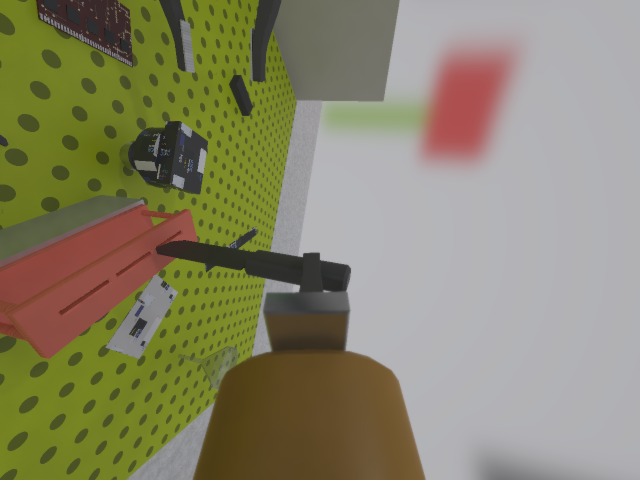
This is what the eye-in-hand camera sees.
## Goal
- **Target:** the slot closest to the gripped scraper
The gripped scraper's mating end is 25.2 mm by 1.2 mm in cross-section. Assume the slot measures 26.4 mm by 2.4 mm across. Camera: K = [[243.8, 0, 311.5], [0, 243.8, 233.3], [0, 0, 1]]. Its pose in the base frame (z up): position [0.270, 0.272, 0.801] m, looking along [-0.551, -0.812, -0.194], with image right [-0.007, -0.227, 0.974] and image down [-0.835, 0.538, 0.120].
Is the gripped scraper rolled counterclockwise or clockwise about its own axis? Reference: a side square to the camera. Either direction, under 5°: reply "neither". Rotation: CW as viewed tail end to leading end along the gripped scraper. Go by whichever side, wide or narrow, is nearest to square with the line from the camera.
counterclockwise
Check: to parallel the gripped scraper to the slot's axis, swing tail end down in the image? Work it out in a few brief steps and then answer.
Leading end at [163, 245]
50 mm back along its center line: [221, 255]
If it were straight, that would be at [224, 254]
The difference has a component of 2.0 px down in the image
At about 1.45 px/mm, that's 2.0 / 1.45 = 1.4 mm
Its tail end leans asin(1.4 / 50) = 2° that way, so its leading end points up in the image
So: no
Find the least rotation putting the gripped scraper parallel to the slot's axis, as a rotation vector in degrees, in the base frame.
[4, -1, 0]
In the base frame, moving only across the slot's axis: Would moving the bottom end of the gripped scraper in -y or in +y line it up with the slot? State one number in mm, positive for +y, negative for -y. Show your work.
Move down in the image ≈ -4.7 mm, along [-0.75, 0.66, 0.00]
Move away from the camera ≈ 6.8 mm, along [-0.66, -0.75, 0.00]
y: -4.7 × 0.66 + 6.8 × -0.75 = -8.2 mm
So: -8.2
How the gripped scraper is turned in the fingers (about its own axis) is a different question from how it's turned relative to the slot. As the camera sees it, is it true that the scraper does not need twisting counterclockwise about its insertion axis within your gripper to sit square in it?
No
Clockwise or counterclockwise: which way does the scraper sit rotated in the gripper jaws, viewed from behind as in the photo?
Clockwise
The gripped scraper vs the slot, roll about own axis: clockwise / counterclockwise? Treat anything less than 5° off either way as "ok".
clockwise
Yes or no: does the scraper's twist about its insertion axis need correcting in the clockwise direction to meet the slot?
No
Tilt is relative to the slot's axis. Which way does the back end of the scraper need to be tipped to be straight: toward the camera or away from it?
The back end needs to be tipped away from the camera.
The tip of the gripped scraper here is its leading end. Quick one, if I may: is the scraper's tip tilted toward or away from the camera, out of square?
Away
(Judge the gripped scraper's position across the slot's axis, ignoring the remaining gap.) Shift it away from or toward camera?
Away
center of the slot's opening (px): [170, 239]
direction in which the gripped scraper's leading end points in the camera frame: [-0.96, -0.14, 0.26]
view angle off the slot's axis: 49°
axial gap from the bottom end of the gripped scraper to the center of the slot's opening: 1.1 mm
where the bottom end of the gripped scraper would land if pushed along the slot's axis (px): [162, 244]
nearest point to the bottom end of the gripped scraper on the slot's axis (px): [171, 239]
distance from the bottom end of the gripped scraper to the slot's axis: 8.3 mm
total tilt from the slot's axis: 4°
